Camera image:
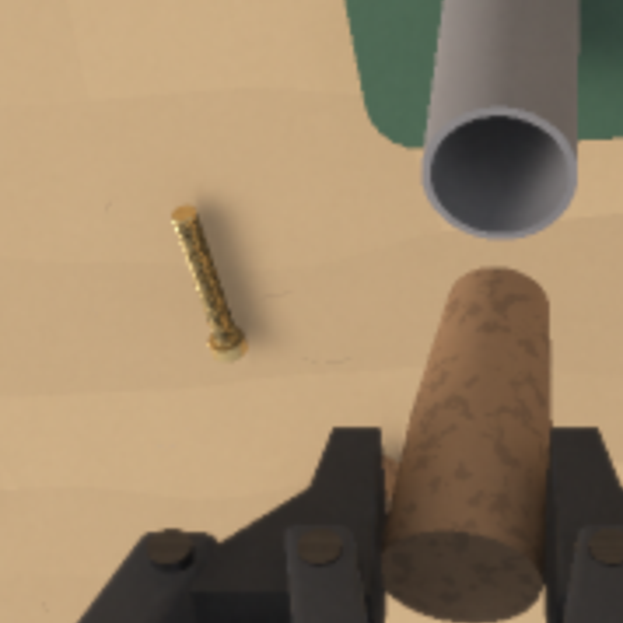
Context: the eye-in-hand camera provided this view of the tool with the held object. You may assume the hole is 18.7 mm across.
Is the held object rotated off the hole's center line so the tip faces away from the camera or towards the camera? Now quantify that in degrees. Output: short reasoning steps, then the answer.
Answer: Tip at (498, 306)
30 mm back along its center line: (473, 479)
If it were straight, that would be at (488, 475)
The difference has a component of 4.9 px away from the camera
At about 5.32 px/mm, that's 4.9 / 5.32 = 0.9 mm
Its rear end leans asin(0.9 / 30) = 2° that way, so its tip points towards the camera
Answer: Towards, 2°
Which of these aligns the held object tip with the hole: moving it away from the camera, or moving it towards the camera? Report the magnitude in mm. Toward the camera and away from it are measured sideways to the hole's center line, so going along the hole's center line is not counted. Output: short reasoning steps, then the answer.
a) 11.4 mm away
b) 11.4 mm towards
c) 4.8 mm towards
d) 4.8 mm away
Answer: Tip at (498, 306), hole at (499, 177)
Gap along the axis ≈ 12.7 mm
Pushed straight in, it lands at (502, 245)
Its miss has a component of 67.9 px away from the camera
Scale that way ≈ 5.95 px/mm
Offset = 67.9 / 5.95 = 11.4 mm
Answer: b
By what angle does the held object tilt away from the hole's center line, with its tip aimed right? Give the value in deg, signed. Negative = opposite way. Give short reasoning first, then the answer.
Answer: Tip at (498, 306)
30 mm back along its center line: (473, 479)
If it were straight, that would be at (488, 475)
The difference has a component of 14.4 px left
At about 8.29 px/mm, that's 14.4 / 8.29 = 1.7 mm
Its rear end leans asin(1.7 / 30) = 3° that way, so its tip points right
Answer: 3
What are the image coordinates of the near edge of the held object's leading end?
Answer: (501, 267)
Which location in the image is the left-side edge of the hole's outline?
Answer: (430, 173)
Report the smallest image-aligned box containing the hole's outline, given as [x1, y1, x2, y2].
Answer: [430, 115, 568, 233]
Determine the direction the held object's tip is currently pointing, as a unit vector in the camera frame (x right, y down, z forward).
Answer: [0.12, -0.81, 0.58]
